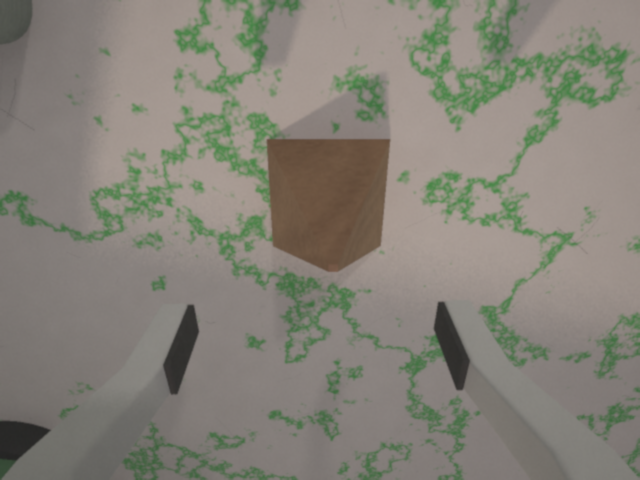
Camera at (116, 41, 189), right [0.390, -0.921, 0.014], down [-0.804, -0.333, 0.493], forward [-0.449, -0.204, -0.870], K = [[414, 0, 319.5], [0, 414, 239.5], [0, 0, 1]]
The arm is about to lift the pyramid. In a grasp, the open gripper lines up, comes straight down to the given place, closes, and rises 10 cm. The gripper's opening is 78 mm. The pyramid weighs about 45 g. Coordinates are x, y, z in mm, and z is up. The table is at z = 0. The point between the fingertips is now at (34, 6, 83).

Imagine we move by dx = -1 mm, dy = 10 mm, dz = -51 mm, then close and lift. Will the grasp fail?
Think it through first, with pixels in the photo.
Open fingertips: (202, 234) and (384, 232)
Their height above the table: 33 mm
Way in: clear.
The fingers overlap it by 32 mm from their tips.
Width at the pads: 29 mm
Once gripped, the pads press on it about 25° from head-on.
Weight: about 45 g
Center of mass: (328, 211), 3 mm horizontally from the middle of where it's gripped
The pads can hold that.
Answer: No

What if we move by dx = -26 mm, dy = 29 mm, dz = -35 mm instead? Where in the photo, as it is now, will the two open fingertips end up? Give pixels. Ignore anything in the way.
(133, 286) and (322, 284)

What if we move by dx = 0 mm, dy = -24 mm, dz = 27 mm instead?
(258, 406) and (534, 402)

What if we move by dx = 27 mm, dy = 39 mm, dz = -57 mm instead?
(153, 144) and (348, 143)

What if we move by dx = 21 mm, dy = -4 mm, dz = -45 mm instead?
(248, 208) and (442, 206)

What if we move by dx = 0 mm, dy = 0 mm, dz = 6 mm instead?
(192, 331) and (440, 327)

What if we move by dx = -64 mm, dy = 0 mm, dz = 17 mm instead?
(139, 476) and (356, 473)

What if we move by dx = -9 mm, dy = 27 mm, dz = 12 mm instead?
(91, 339) and (352, 336)

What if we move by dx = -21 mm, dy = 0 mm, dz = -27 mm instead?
(200, 310) and (392, 307)
